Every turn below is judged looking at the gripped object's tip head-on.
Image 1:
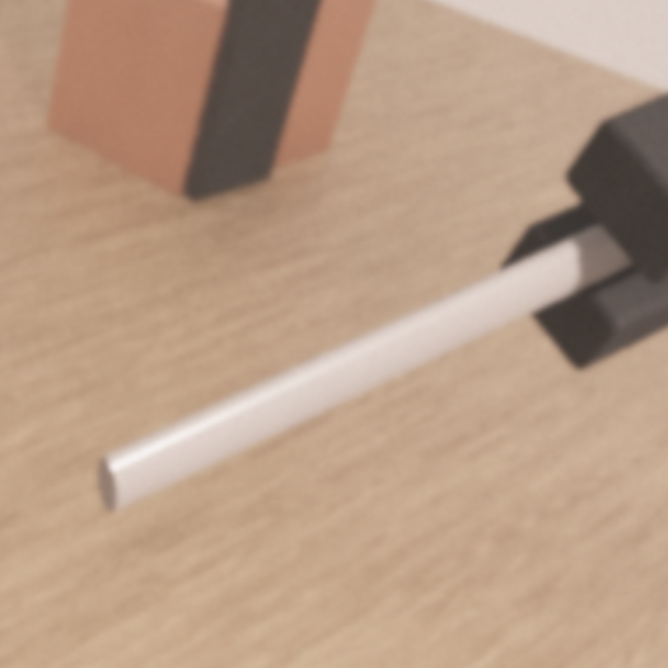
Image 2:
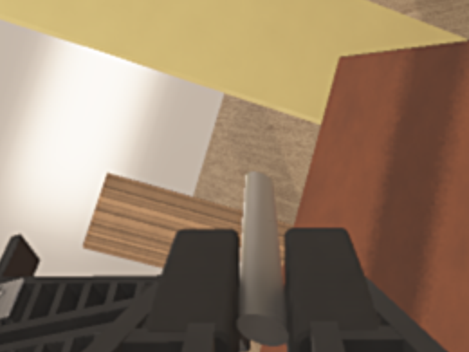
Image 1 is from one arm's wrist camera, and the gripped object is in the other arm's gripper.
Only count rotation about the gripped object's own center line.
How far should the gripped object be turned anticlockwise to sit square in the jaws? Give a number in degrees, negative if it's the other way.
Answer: -21
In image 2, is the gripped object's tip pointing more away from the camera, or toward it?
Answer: away
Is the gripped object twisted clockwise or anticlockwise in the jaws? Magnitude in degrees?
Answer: anticlockwise, 21 degrees
